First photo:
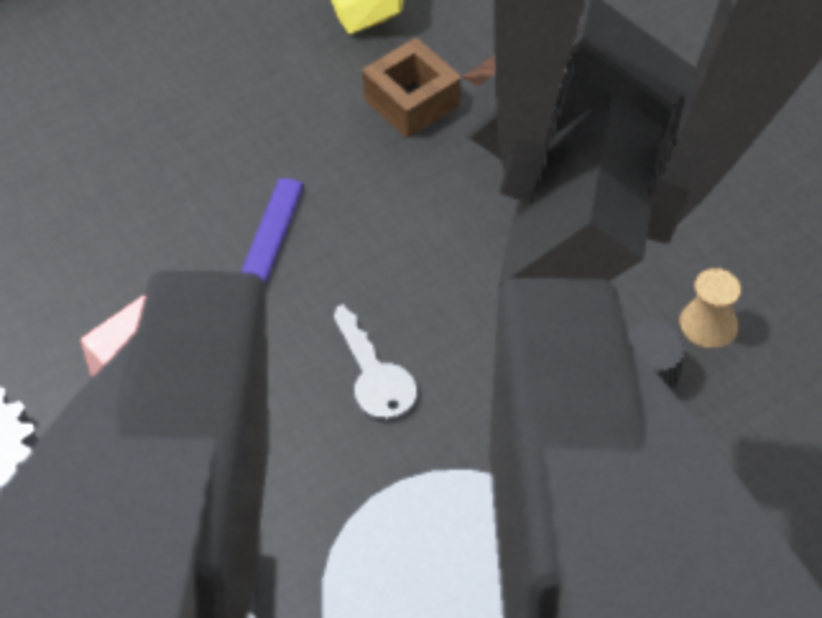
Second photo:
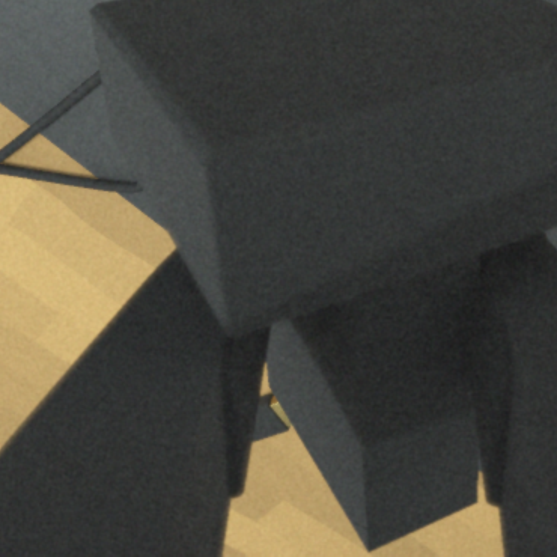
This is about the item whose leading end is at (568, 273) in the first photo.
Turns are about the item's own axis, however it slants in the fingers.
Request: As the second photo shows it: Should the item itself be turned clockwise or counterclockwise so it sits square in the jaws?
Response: clockwise
